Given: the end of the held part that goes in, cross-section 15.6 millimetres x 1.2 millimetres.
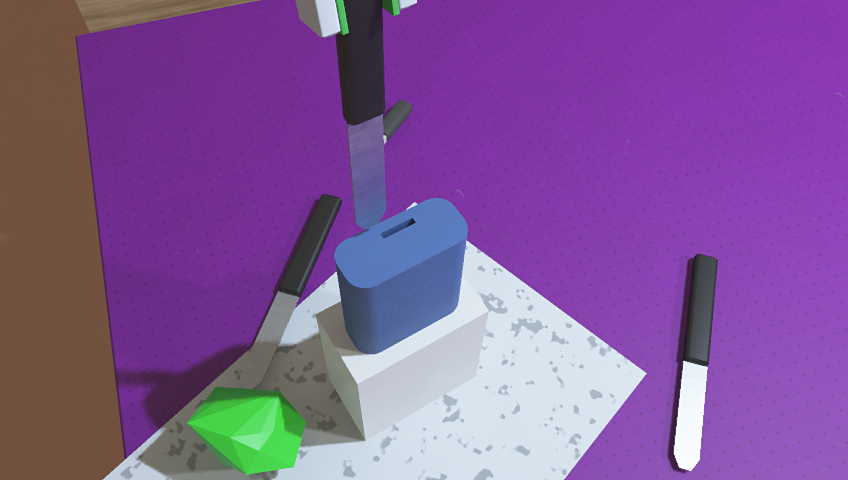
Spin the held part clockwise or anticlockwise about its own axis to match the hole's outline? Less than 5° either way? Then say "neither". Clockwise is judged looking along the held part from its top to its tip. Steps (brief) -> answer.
Across its tip, its midline runs from (364, 229) to (377, 223)
Matched to the hole, that would run from (364, 229) to (377, 223)
So it's rolled about 0°
Final answer: neither

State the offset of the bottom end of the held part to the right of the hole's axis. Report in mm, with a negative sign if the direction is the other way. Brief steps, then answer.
Tip at (371, 226), hole at (398, 228)
Gap along the axis ≈ 5.5 mm
Pushed straight in, it lands at (371, 232)
Its miss has a component of 26.6 px to the left
Scale that way ≈ 2.11 px/mm
Offset = 26.6 / 2.11 = 12.6 mm
Final answer: -12.6

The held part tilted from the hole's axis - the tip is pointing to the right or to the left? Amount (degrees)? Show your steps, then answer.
Tip at (371, 226)
50 mm back along its center line: (366, 154)
If it were straight, that would be at (366, 157)
The difference has a component of 0.3 px to the right
At about 2.44 px/mm, that's 0.3 / 2.44 = 0.1 mm
Its top leans asin(0.1 / 50) = 0° that way
Final answer: 0°

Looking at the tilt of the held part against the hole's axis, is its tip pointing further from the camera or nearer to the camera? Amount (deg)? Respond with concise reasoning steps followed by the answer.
Tip at (371, 226)
50 mm back along its center line: (366, 154)
If it were straight, that would be at (366, 157)
The difference has a component of 3.3 px further from the camera
At about 1.89 px/mm, that's 3.3 / 1.89 = 1.7 mm
Its top leans asin(1.7 / 50) = 2° that way, so its tip points nearer to the camera
Final answer: 2° nearer

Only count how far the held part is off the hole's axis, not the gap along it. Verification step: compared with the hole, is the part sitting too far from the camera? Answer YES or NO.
NO

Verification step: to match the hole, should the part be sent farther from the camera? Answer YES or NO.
YES

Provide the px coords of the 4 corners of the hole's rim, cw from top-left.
(380, 233), (412, 217), (416, 222), (383, 238)

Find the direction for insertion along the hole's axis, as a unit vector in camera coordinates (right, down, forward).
[-0.02, 0.54, 0.84]

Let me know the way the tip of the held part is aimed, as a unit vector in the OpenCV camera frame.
[-0.02, 0.57, 0.82]

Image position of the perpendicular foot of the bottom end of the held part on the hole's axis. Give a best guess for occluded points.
(398, 221)
